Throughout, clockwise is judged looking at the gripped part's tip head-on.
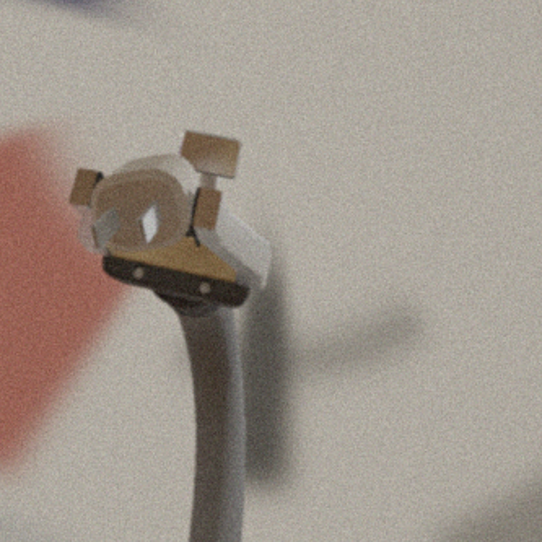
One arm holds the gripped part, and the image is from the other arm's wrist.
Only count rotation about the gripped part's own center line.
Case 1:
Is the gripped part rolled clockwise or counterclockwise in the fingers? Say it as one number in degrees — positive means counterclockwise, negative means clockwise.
18
